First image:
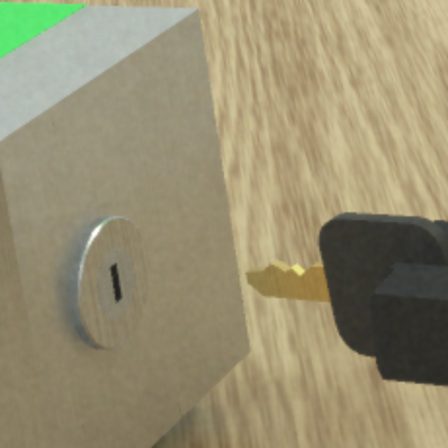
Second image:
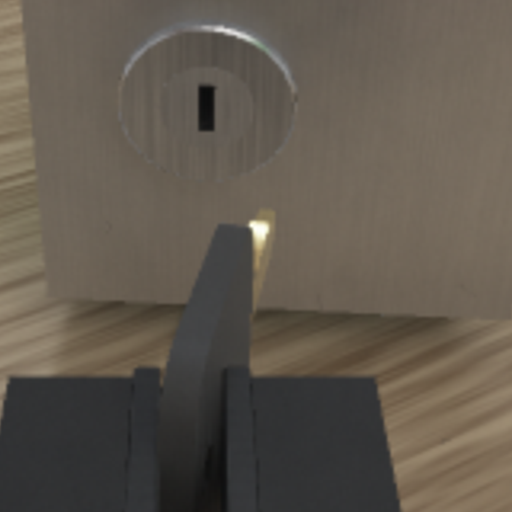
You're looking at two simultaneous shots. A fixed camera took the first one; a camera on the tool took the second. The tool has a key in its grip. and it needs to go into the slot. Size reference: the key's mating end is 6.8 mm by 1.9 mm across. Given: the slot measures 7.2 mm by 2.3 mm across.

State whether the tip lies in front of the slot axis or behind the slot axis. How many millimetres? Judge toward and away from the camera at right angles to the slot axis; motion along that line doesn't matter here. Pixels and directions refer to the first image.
behind, 7.7 mm
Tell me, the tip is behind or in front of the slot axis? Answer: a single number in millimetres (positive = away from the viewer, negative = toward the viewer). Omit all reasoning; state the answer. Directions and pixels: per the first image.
7.7
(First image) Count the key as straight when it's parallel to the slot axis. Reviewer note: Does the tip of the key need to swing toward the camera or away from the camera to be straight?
The tip needs to swing 10.1° toward the camera.
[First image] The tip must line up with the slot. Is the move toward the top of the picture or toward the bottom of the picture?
down
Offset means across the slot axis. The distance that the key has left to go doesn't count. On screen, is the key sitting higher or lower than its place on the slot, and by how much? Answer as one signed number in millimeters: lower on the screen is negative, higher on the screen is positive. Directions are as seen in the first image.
+3.4 mm
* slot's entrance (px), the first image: (115,282)
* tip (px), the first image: (249,275)
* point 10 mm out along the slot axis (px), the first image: (163,287)
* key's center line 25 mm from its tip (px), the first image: (363,285)
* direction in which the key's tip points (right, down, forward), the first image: [-0.79, 0.00, 0.62]
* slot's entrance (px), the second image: (206,108)
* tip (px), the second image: (267,217)
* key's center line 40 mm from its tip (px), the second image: (187,475)
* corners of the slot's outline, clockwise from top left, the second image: (198,84), (215,85), (214,131), (197,130)
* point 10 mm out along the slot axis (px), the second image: (201,149)
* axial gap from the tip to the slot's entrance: 23.0 mm
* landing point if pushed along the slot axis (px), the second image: (269,113)
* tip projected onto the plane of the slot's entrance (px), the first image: (139,266)
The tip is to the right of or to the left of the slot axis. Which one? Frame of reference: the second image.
right
